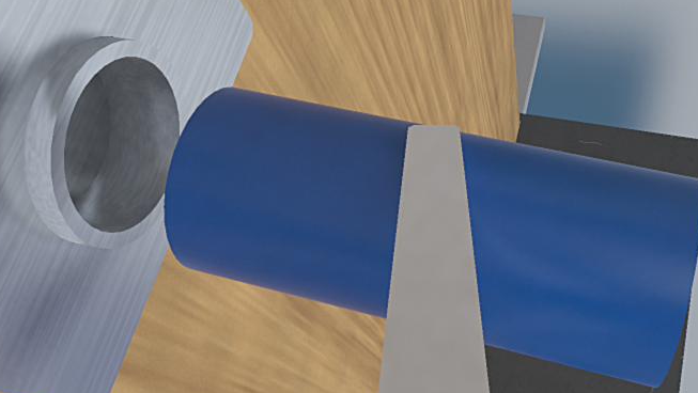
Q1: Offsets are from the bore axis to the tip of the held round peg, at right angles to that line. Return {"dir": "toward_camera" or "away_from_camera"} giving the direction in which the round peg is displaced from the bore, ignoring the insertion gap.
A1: {"dir": "toward_camera"}
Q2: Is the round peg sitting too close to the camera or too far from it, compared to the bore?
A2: Too close
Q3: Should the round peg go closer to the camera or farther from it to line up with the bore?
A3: Farther
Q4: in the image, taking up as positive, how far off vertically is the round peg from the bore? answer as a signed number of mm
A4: -2.6 mm
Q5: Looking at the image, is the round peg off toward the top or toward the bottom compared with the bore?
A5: It's off toward the bottom of the image.
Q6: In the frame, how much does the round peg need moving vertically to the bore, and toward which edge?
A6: 2.6 mm, toward the top edge
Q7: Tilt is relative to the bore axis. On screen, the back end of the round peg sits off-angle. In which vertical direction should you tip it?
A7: Up
